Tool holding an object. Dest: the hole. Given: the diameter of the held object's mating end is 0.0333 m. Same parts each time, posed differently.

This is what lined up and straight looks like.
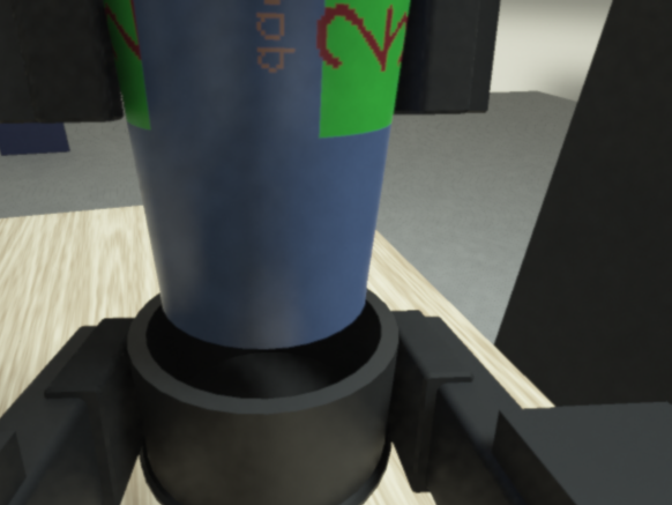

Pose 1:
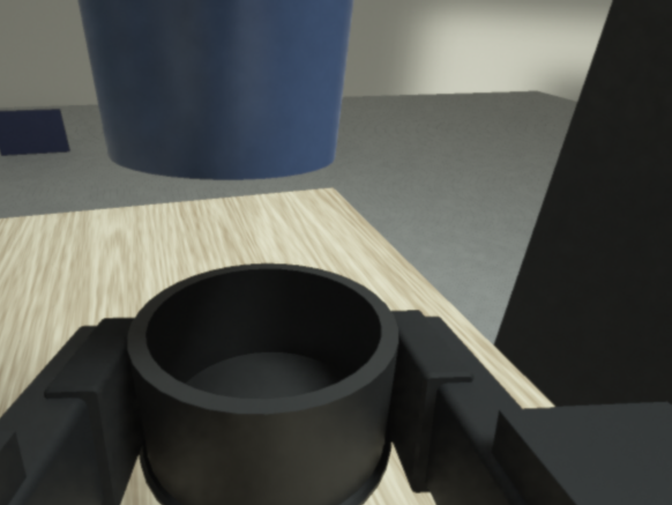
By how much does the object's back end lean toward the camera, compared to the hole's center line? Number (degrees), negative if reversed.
0

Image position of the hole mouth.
(265, 319)
